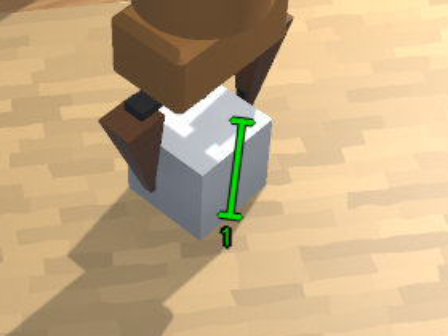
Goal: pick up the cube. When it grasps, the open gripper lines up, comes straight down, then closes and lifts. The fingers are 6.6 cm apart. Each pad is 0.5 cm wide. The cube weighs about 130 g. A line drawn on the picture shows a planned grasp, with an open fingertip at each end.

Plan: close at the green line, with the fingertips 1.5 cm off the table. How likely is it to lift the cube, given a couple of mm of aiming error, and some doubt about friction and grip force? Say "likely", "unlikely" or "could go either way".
unlikely
